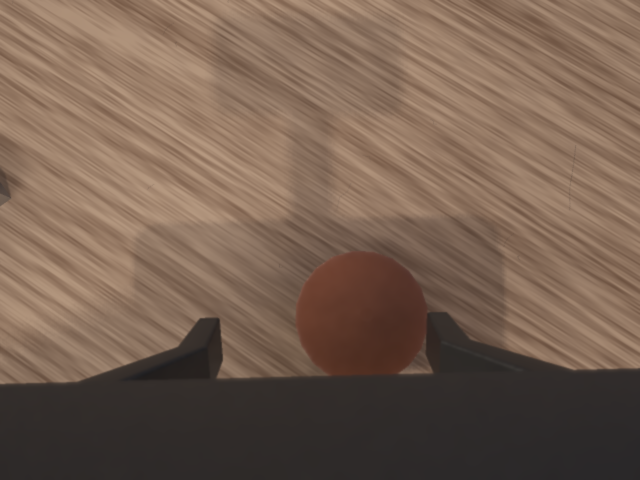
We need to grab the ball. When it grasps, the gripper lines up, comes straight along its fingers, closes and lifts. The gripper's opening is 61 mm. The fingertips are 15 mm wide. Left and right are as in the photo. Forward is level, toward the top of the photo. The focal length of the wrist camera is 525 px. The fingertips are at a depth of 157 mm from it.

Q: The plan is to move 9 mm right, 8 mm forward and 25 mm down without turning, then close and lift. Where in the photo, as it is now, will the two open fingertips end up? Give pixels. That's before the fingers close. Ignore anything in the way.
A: (262, 316) and (438, 311)

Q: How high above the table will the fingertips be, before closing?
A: 27 mm

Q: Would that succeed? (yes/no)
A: yes

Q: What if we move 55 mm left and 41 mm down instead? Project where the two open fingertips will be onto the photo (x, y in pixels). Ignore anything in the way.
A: (96, 337) and (258, 333)

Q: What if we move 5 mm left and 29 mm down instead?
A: (223, 338) and (397, 333)

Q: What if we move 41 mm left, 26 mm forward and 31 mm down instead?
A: (127, 265) and (295, 261)
